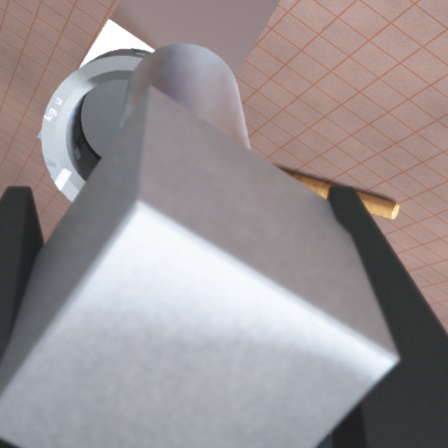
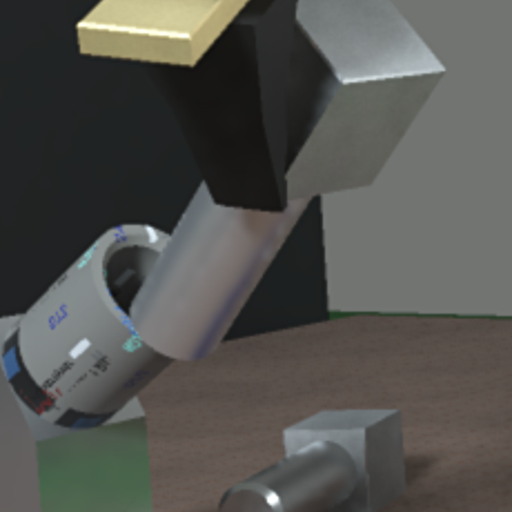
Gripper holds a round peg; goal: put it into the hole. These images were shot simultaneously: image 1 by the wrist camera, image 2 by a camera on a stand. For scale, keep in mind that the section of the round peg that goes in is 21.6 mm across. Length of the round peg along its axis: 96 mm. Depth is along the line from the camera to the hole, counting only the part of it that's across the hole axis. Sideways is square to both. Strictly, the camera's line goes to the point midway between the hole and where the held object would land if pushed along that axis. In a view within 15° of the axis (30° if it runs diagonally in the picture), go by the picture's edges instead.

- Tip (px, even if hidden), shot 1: (182, 97)
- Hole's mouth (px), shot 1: (124, 140)
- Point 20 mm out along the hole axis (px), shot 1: (120, 156)
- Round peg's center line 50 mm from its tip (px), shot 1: (183, 202)
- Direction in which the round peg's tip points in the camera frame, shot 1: [0.00, -0.47, 0.88]
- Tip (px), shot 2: (172, 328)
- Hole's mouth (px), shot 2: (154, 283)
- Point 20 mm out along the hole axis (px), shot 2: (202, 238)
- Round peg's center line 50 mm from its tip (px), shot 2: (262, 180)
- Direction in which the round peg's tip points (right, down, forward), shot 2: [-0.52, 0.69, 0.51]
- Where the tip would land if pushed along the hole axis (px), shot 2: (163, 336)
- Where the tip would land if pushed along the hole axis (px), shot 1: (181, 95)

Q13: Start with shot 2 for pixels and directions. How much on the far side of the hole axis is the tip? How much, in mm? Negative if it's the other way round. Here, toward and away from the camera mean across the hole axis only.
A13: -10

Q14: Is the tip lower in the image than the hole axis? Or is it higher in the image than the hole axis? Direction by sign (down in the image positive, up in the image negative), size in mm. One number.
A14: 10

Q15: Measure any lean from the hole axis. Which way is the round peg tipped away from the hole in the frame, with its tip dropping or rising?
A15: dropping

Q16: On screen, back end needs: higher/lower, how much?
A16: Lower, 12°
